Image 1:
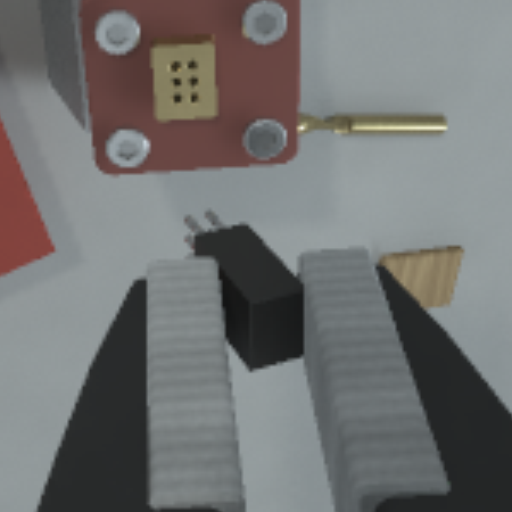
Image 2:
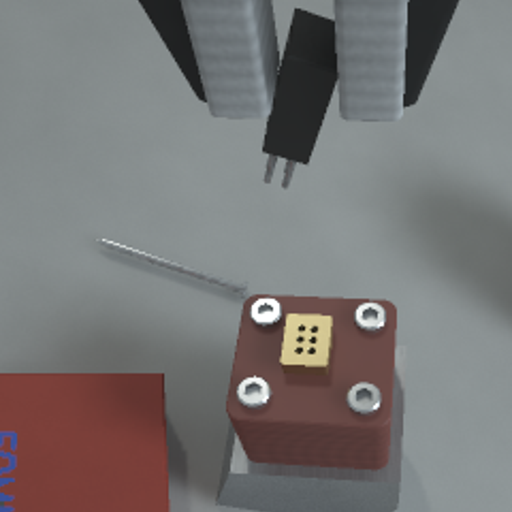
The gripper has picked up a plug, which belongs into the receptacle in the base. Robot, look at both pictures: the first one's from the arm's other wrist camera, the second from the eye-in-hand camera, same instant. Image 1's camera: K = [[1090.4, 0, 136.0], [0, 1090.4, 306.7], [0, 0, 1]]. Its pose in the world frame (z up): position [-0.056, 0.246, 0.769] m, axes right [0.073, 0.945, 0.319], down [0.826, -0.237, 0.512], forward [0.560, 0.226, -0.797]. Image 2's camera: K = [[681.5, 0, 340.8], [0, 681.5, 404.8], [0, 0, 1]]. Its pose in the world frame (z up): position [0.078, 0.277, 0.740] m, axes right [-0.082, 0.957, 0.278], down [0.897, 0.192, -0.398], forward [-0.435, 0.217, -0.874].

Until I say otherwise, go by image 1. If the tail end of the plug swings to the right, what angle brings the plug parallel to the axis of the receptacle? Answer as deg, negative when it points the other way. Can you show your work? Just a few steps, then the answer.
Leading end at (199, 235)
20 mm back along its center line: (273, 325)
If it were straight, that would be at (208, 336)
The difference has a component of 66.1 px to the right
At about 10.0 px/mm, that's 66.1 / 10.0 = 6.6 mm
Its tail end leans asin(6.6 / 20) = 19° that way, so its leading end points to the left
Answer: -19
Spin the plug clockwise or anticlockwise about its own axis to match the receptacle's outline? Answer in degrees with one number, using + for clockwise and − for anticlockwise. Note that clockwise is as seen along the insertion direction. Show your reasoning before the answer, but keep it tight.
Across its leading end, its midline runs from (186, 238) to (212, 232)
Matched to the receptacle, that would run from (186, 238) to (212, 232)
So it's rolled about 0°
Answer: 0
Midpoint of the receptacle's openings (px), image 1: (184, 82)
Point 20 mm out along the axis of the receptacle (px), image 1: (190, 140)
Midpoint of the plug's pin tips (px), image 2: (278, 169)
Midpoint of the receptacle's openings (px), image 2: (306, 339)
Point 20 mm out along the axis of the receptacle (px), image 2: (296, 278)
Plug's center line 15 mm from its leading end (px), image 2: (304, 82)
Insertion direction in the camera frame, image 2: [0.04, 0.44, 0.90]
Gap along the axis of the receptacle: 45.1 mm
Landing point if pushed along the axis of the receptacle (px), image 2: (306, 339)
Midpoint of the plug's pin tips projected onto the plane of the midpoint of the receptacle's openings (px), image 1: (184, 82)
